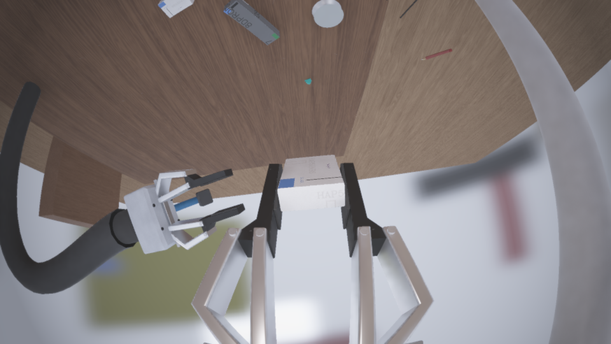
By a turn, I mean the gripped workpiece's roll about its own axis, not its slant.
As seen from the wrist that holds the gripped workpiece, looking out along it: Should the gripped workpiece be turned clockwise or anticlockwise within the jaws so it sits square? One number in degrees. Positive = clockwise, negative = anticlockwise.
+4.7

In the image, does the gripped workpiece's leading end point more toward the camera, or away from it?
Away
